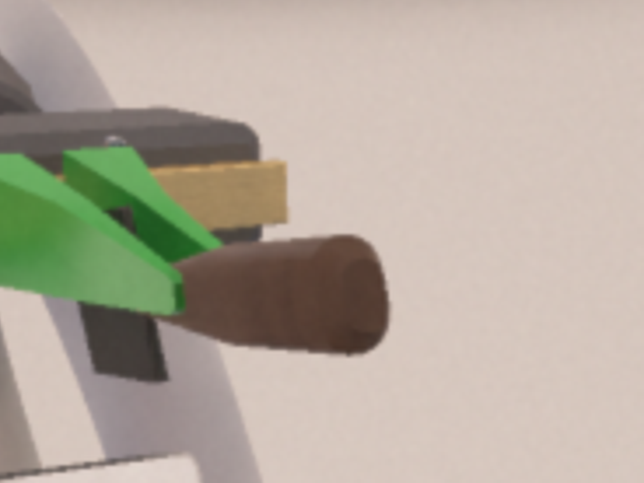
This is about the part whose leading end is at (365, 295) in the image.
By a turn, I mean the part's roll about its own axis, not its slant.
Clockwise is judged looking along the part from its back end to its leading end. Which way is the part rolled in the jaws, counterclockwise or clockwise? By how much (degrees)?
clockwise, 6 deg
